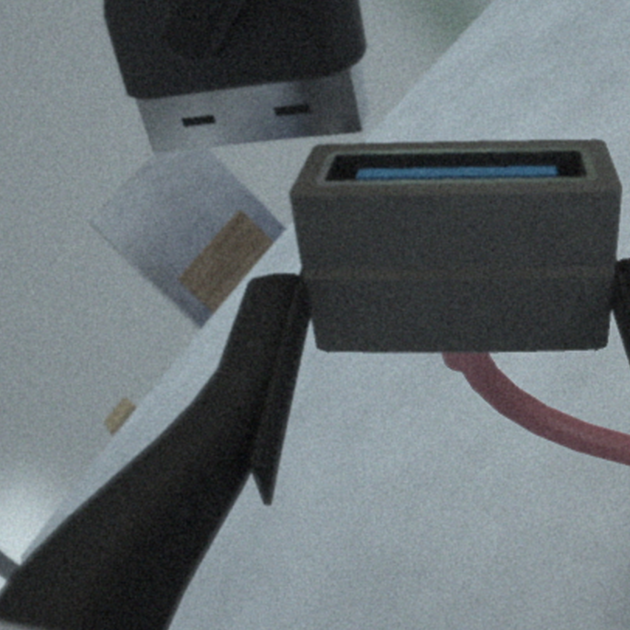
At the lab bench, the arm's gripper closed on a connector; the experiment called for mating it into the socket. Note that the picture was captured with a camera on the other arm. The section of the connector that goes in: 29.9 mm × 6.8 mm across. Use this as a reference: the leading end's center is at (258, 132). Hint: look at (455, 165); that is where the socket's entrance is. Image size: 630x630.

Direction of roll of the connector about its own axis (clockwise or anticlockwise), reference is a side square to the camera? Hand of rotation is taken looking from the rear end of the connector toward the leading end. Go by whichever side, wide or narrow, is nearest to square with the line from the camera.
clockwise
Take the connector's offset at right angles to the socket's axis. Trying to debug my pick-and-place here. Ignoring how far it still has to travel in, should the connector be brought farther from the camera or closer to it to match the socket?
Closer
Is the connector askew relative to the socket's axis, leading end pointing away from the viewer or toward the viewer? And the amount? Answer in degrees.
away, 4°
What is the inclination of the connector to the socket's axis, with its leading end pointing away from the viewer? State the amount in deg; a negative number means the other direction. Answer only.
4
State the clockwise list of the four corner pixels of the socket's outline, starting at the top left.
(335, 154), (580, 150), (588, 177), (323, 181)
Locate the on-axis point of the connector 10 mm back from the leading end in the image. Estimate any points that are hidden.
(241, 63)
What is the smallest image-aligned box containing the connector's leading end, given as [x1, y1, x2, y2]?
[153, 109, 370, 154]
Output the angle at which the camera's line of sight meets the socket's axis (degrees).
65°
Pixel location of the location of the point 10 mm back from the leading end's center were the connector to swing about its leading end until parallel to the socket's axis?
(248, 60)
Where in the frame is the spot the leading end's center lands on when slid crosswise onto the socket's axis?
(455, 153)
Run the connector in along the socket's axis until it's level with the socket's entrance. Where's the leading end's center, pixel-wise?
(260, 142)
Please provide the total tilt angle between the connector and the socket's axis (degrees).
6°
